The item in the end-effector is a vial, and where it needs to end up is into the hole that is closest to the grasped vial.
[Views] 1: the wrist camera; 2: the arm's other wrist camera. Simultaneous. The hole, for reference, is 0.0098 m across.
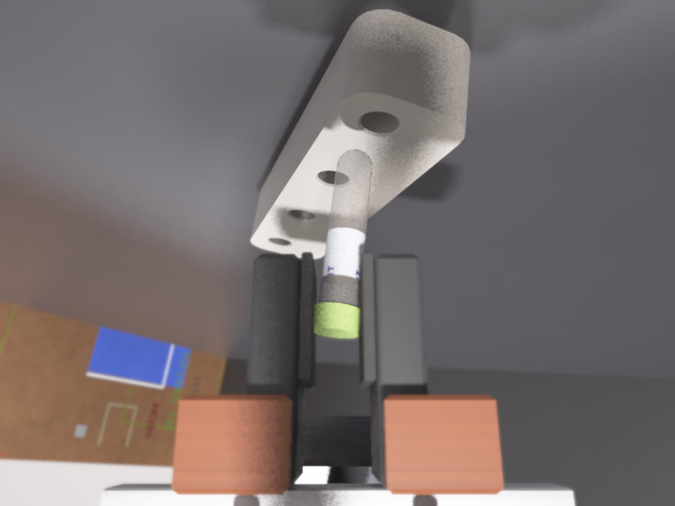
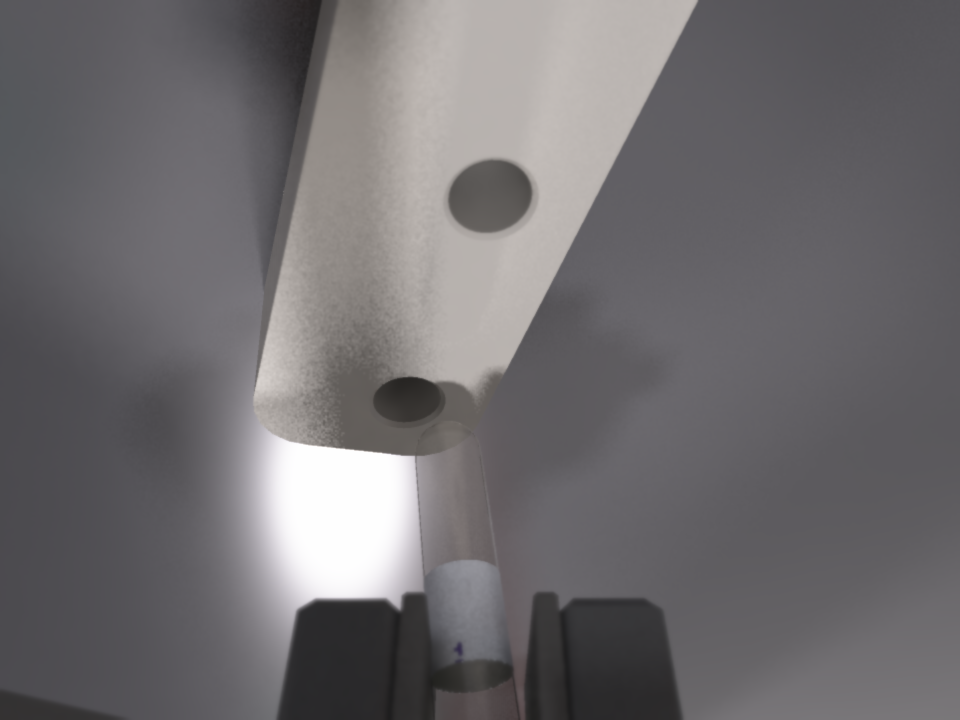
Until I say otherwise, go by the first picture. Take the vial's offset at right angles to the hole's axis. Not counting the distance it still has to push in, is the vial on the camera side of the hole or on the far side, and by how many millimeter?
On the far side, 2.2 mm.
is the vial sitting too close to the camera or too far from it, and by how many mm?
too far from the camera, 2.2 mm
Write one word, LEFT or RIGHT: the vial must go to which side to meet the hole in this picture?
RIGHT
